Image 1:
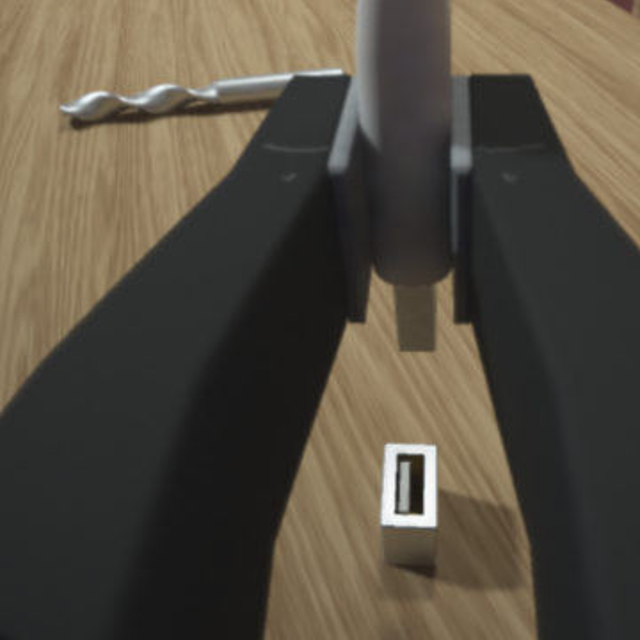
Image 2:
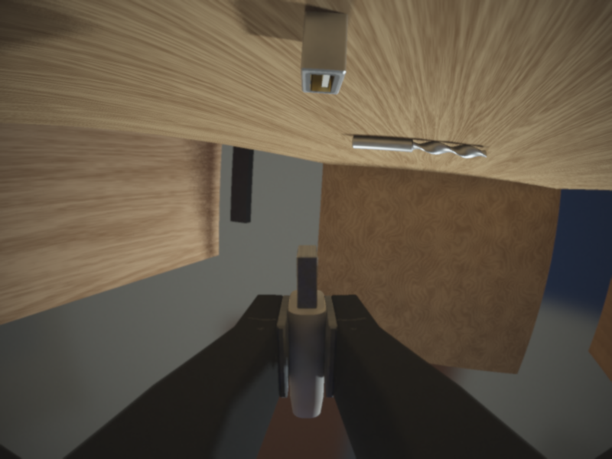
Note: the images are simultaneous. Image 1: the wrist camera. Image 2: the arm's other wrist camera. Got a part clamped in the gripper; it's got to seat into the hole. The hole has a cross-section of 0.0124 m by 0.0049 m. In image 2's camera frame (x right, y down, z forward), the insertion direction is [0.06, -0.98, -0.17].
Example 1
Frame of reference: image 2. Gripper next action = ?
Tilt the part's tail end 3.3° left, pivoting on its tip. Shift the part 1.0 mm right and 1.1 mm to the near side. Then slide it straight in.
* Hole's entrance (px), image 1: [409, 483]
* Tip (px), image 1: [418, 317]
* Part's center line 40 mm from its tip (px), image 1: [405, 10]
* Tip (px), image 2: [307, 250]
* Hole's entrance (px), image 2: [321, 83]
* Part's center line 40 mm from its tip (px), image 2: [306, 391]
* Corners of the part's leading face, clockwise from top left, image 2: [298, 244], [316, 245], [317, 256], [296, 256]
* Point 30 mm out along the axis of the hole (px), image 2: [313, 216]
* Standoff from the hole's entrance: 37.9 mm
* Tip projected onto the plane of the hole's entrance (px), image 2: [316, 84]
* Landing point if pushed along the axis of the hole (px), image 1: [416, 478]
